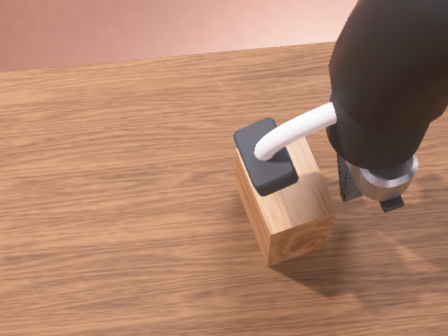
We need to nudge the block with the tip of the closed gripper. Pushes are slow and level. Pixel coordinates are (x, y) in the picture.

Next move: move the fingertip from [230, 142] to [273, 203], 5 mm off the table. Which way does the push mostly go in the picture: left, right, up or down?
down

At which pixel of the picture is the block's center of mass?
[283, 199]

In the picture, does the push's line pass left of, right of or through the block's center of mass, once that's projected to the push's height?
Through it

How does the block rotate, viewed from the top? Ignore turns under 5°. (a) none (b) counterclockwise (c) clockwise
a
